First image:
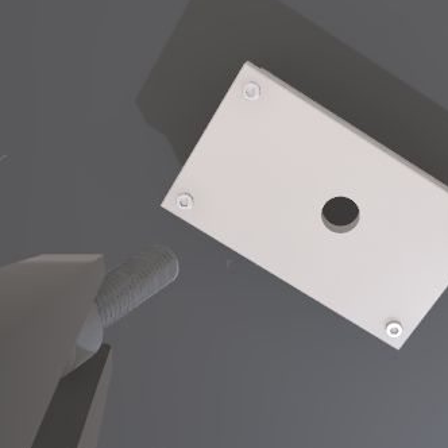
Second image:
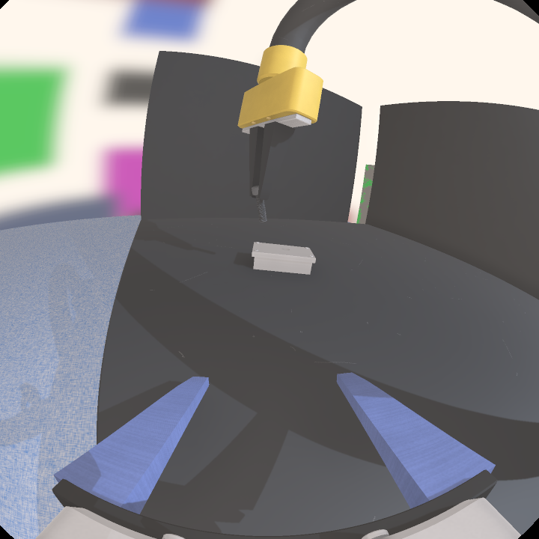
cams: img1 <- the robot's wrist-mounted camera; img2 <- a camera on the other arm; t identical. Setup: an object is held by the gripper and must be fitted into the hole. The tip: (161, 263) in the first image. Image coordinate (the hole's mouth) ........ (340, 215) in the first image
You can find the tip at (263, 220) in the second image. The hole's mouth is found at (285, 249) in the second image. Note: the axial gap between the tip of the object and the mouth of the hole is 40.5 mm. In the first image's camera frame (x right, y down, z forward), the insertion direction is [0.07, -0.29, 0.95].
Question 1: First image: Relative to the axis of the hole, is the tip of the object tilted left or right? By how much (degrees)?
15° right
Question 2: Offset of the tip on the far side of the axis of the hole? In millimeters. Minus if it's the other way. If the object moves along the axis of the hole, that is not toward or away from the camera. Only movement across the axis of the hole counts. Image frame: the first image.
14.0
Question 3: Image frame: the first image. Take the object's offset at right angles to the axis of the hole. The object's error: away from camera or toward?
Away from the camera.
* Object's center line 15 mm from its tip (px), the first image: (126, 286)
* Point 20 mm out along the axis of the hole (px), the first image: (340, 238)
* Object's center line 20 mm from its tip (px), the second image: (260, 205)
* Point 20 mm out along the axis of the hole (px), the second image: (287, 235)
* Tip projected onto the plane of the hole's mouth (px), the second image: (260, 251)
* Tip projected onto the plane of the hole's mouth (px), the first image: (196, 213)
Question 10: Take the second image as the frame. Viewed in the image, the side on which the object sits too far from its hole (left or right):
Left
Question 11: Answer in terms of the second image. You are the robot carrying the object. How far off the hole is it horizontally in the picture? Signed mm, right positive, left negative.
-33.8 mm
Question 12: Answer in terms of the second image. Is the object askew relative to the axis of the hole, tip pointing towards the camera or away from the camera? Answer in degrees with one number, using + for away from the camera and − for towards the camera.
8
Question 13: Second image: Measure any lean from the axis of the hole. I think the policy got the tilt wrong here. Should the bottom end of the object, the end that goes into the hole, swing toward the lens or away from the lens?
toward
